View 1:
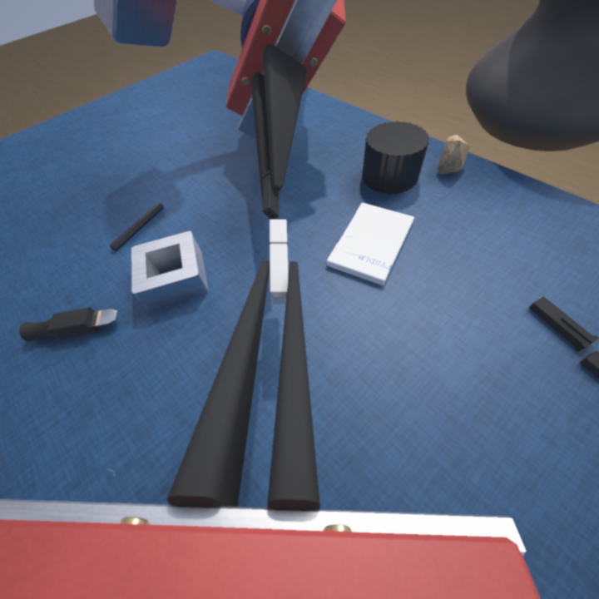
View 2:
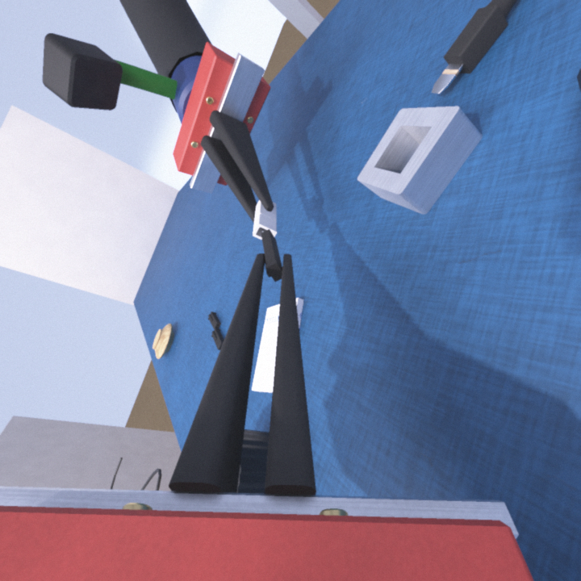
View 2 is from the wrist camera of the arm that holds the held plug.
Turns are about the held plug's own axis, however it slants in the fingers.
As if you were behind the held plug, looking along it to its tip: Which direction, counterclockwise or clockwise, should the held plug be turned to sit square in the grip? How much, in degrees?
Clockwise, 25 deg
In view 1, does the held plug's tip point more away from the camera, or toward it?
Toward
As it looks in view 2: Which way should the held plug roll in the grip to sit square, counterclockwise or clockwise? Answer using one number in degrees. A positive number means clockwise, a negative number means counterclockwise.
25
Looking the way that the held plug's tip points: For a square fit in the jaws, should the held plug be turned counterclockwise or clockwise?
Clockwise
